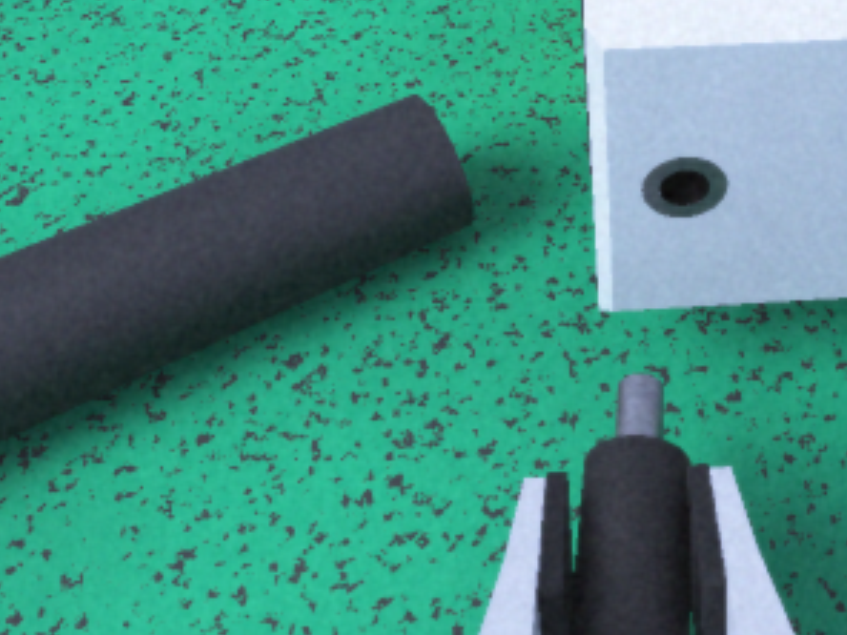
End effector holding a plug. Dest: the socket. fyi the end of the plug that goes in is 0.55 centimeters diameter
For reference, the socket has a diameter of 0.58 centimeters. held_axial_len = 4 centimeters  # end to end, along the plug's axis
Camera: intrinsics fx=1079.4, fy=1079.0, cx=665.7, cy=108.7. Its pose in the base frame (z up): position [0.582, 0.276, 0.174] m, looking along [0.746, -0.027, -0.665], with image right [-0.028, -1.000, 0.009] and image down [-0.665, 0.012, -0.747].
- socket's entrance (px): (684, 187)
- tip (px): (641, 382)
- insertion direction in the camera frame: [-0.08, -0.66, 0.74]
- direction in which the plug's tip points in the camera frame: [0.02, -0.64, 0.77]
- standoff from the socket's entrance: 11.7 mm
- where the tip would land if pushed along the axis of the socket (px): (635, 303)
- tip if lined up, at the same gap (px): (695, 267)
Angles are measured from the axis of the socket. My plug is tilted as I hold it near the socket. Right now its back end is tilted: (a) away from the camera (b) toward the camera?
b
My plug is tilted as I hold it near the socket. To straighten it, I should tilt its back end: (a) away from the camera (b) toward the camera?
a
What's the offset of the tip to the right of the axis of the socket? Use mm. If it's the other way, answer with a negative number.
-7.2
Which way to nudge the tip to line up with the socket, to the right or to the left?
right
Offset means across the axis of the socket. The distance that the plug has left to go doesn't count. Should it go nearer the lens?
Yes
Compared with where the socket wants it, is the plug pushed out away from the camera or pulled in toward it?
Pushed out
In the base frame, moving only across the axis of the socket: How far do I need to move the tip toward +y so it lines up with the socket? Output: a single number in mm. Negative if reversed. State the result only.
-5.8
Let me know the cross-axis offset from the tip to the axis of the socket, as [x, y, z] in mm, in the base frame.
[0.3, -5.8, 20.3]
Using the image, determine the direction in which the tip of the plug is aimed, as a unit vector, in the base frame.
[1.00, -0.05, -0.04]
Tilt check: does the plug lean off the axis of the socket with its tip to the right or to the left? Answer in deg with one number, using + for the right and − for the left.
5.5
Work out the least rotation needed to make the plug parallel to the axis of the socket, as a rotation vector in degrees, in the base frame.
[0, -2, 6]
